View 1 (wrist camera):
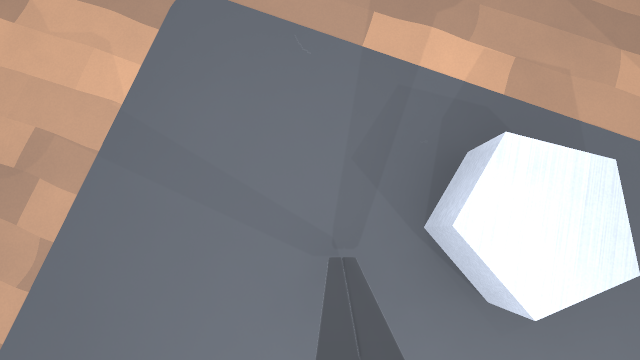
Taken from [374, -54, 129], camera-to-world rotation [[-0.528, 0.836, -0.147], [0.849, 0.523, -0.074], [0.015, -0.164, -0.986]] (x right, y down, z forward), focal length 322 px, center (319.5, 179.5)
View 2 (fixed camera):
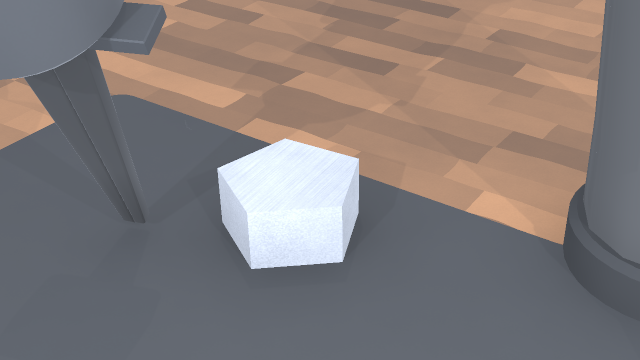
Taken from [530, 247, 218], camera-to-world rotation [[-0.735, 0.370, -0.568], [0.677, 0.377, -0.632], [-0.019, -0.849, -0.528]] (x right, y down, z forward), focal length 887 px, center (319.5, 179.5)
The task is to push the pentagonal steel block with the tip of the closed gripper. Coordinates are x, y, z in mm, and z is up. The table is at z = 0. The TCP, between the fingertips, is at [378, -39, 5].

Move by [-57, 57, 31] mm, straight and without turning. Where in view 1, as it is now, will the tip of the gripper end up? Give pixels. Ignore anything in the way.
[615, 207]

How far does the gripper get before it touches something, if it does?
About 36 mm
